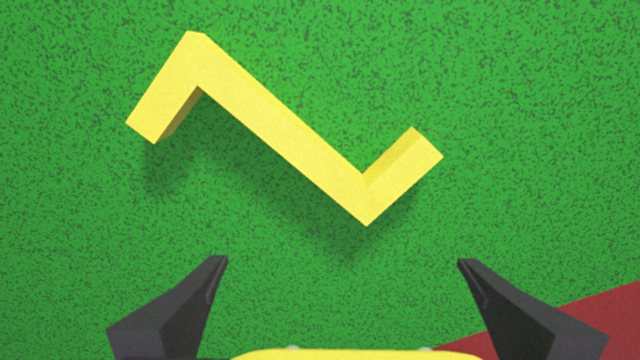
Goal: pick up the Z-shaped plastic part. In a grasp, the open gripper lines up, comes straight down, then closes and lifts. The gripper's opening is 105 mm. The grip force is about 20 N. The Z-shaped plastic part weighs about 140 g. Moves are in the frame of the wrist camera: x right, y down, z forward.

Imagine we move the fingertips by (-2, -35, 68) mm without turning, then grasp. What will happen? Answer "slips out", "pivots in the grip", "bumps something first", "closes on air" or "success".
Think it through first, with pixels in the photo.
Open fingertips: (254, 181) and (409, 183)
Their height above the table: 33 mm
Way in: clear.
Between the pads: nothing. They close 5 mm short of it.
Answer: closes on air
